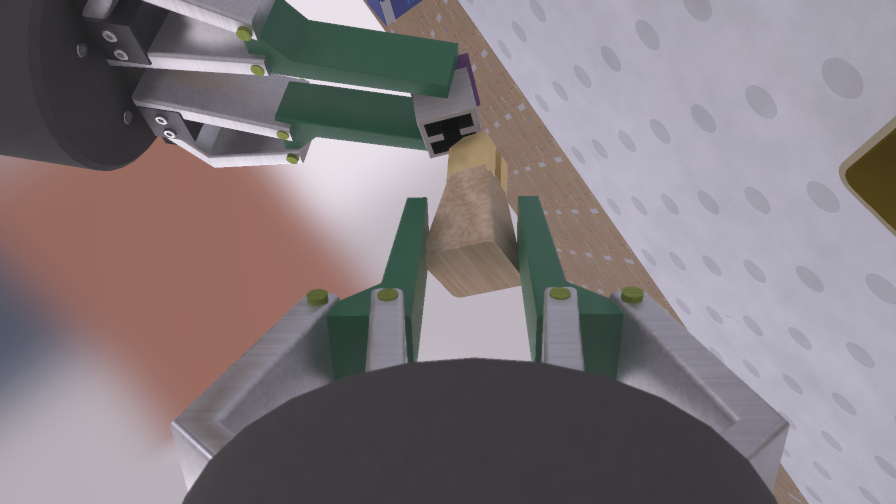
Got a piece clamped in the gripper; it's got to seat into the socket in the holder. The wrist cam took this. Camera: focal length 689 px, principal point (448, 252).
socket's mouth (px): (451, 134)
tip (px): (479, 141)
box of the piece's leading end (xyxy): [463, 130, 494, 151]
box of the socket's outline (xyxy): [424, 114, 478, 153]
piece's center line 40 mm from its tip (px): (474, 244)
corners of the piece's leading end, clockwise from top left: (463, 137), (484, 130), (494, 145), (473, 151)
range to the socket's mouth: 22.6 cm
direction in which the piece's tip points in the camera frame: [0.06, -0.84, 0.54]
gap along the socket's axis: 4 mm
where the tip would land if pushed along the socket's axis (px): (477, 132)
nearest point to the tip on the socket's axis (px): (453, 143)
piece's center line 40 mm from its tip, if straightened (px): (501, 244)

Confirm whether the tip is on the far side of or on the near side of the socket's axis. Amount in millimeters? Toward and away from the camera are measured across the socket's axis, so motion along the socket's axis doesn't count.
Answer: far side, 2 mm

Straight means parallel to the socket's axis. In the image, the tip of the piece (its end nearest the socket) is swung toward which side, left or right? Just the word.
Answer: right

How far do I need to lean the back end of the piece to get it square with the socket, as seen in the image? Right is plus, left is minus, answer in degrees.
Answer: 11.1°

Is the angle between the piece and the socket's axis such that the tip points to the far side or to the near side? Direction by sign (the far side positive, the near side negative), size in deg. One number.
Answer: +2.8

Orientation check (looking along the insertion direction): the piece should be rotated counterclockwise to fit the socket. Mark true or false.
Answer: False

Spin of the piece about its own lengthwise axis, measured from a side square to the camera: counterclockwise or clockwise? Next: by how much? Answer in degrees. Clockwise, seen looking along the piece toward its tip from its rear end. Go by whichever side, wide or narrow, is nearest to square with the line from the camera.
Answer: counterclockwise, 26.8°

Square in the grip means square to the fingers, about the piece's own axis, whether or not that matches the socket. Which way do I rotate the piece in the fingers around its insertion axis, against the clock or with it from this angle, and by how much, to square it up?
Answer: With the clock, 25.1°
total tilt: 11.5°
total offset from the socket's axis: 8 mm
